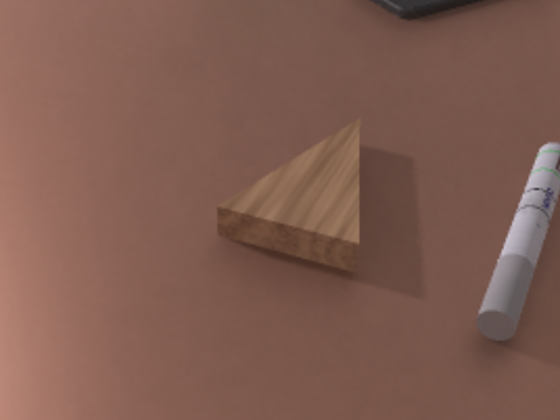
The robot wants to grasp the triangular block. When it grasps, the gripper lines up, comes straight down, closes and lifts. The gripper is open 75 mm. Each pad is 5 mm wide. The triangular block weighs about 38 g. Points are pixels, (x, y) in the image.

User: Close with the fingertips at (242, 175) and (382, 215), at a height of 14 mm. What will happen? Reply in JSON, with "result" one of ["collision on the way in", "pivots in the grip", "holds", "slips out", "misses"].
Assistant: {"result": "holds"}
